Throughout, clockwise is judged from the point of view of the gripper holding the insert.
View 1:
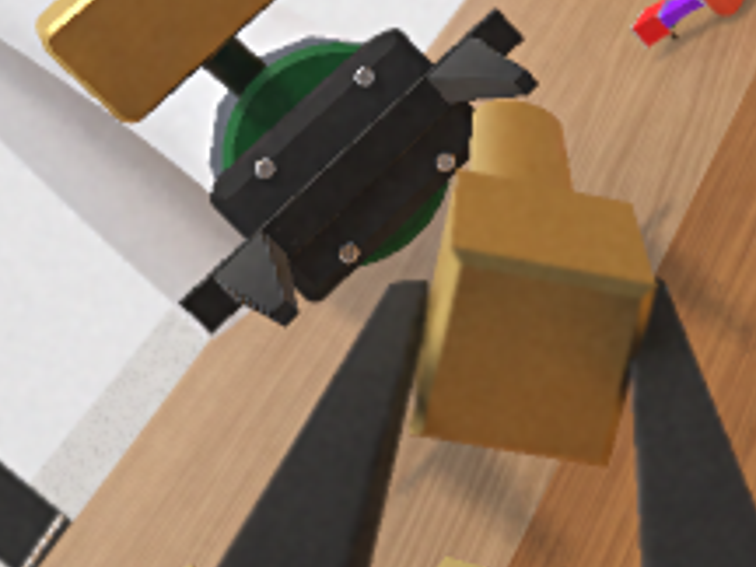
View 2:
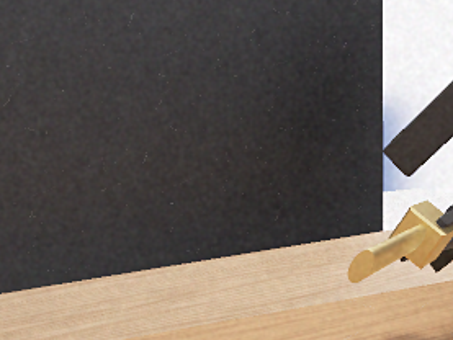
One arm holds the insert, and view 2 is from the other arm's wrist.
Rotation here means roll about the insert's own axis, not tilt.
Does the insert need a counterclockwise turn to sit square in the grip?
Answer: Yes
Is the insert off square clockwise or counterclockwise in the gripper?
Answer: Clockwise
